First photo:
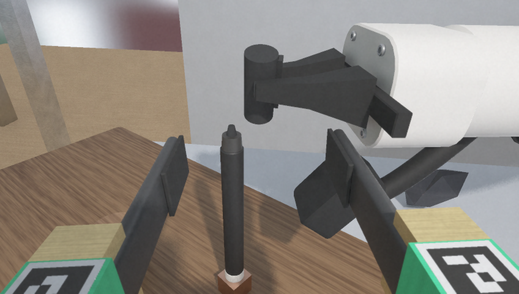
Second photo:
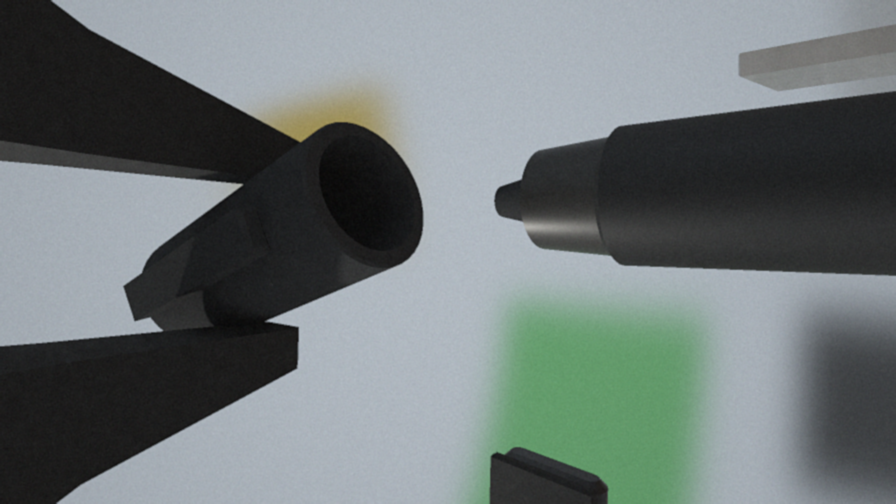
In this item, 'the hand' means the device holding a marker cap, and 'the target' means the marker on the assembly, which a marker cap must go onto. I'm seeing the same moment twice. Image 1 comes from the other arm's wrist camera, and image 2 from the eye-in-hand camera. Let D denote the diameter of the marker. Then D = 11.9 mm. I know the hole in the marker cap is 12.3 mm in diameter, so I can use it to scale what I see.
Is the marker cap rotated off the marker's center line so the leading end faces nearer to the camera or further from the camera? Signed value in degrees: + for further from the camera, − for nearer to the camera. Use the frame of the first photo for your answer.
+18.7
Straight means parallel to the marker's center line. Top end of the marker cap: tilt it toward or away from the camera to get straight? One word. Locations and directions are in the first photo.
away
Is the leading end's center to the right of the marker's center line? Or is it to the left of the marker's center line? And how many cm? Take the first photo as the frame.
right, 1.5 cm
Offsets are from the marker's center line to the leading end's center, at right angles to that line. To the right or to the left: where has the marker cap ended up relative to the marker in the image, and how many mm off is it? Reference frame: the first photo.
To the right, 15 mm
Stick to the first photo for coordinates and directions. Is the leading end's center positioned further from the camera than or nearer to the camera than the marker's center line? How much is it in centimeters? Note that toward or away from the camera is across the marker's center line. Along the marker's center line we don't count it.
further, 0.1 cm
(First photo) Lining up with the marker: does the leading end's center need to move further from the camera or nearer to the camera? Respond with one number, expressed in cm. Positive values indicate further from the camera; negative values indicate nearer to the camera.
-0.1
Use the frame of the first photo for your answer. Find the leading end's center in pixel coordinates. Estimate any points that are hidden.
(258, 114)
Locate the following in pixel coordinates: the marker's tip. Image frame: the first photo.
(231, 125)
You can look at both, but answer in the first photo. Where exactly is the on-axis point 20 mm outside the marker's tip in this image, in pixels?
(230, 90)
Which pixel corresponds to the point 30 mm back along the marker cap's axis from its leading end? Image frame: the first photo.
(260, 66)
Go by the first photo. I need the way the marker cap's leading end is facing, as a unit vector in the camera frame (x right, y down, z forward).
[-0.04, 0.67, 0.74]
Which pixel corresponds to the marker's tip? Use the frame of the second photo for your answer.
(502, 201)
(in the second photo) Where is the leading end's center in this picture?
(370, 192)
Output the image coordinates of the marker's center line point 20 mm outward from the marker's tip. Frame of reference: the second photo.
(380, 206)
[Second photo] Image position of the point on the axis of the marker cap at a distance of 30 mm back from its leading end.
(224, 275)
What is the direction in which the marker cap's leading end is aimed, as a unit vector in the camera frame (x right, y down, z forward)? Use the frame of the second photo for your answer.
[0.74, -0.31, -0.60]
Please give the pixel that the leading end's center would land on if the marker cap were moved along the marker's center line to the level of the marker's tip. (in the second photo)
(416, 189)
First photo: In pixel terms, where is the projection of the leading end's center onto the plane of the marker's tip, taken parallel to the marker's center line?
(258, 125)
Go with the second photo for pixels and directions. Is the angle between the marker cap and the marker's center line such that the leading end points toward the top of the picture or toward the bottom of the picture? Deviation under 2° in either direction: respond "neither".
up
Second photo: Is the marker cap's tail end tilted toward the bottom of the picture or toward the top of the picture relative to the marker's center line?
down
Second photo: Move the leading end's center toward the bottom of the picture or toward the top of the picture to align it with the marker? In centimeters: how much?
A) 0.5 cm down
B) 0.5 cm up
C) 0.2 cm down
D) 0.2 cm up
C
